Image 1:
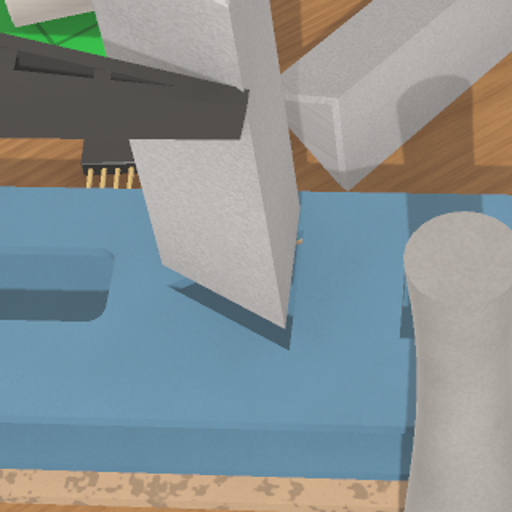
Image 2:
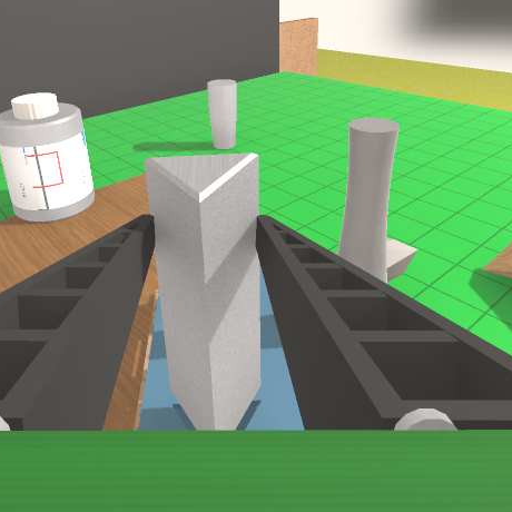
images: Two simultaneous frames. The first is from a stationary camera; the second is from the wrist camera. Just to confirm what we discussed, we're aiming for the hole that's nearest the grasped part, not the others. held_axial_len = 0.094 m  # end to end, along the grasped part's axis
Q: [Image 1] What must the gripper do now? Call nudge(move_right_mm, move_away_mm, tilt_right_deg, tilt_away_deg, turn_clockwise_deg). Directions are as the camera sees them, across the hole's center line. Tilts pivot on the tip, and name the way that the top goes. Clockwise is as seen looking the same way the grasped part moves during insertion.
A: nudge(0.0, 0.0, 0, 0, 0)
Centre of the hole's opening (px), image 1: (253, 287)
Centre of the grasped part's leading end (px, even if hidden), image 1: (249, 269)
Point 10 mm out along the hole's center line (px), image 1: (247, 259)
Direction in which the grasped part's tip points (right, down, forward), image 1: [0.05, 0.56, 0.83]
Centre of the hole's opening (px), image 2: (217, 424)
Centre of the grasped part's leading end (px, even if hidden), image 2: (216, 412)
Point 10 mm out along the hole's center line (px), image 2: (215, 405)
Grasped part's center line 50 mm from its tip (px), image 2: (208, 297)
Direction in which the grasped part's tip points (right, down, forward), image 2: [0.05, 0.91, 0.41]
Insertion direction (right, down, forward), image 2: [0.05, 0.91, 0.41]
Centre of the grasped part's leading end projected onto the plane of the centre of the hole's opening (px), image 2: (217, 424)
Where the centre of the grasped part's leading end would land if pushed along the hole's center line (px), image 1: (253, 287)
